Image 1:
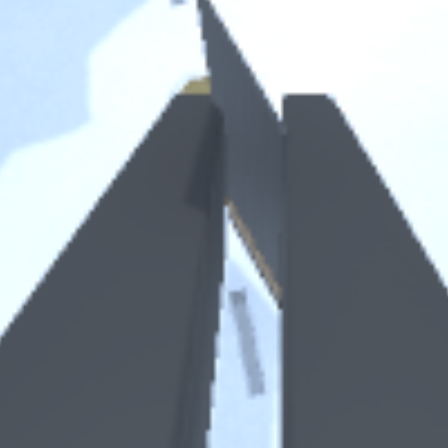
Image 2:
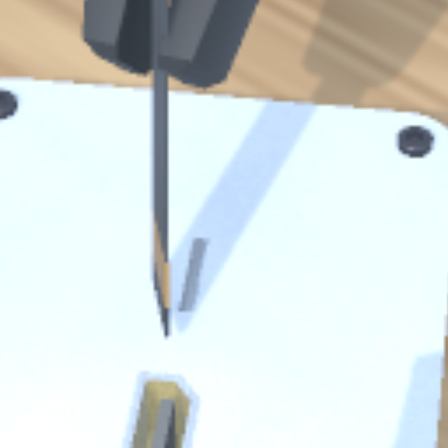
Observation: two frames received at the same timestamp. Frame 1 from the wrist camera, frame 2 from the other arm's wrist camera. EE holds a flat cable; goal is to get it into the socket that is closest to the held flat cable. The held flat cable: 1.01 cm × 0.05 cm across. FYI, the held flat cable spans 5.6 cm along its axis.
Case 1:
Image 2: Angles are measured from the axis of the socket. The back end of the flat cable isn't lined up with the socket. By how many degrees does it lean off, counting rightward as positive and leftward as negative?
+2°
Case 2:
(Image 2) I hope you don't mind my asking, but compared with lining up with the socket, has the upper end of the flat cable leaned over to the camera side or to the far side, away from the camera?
Far side
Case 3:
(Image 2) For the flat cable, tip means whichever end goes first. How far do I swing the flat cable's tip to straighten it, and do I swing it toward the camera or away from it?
10°, away from the camera
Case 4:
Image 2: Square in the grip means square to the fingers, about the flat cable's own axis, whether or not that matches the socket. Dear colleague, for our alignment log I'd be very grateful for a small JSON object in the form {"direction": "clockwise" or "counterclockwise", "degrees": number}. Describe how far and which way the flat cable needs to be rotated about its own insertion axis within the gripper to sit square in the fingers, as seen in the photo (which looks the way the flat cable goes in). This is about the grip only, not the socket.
{"direction": "clockwise", "degrees": 29}
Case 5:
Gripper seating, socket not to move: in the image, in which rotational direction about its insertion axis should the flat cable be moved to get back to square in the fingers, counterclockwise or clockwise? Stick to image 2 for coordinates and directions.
Clockwise
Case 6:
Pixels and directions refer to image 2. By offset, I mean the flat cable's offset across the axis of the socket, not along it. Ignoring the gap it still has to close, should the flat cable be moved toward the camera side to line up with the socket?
No
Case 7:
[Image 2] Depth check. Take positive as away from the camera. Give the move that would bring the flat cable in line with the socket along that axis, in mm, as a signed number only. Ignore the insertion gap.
+7
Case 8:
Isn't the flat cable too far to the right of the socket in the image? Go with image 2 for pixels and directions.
No
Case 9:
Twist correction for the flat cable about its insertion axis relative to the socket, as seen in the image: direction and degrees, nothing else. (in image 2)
clockwise 17°
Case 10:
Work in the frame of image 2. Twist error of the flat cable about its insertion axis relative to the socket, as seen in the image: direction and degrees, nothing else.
counterclockwise 17°
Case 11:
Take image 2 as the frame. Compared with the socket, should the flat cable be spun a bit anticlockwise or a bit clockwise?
clockwise
